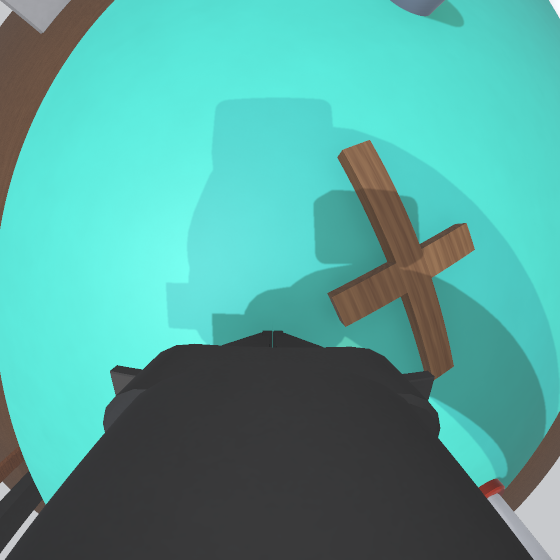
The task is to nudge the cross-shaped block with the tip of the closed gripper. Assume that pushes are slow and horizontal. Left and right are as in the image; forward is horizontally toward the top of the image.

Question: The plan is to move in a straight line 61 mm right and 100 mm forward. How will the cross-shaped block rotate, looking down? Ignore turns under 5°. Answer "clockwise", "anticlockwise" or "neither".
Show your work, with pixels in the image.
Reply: The push goes from [272, 345] to [381, 164].
In the image, it goes mostly up.
The center of mass is at [409, 269].
The push's line passes left of the center of mass.
Pushing up, left of the center of mass, turns it clockwise.
Answer: clockwise

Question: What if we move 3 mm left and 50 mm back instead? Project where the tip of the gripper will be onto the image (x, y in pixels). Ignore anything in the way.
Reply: [268, 418]

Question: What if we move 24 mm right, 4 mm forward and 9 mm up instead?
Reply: [318, 343]

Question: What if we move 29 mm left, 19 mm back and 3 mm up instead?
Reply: [221, 377]
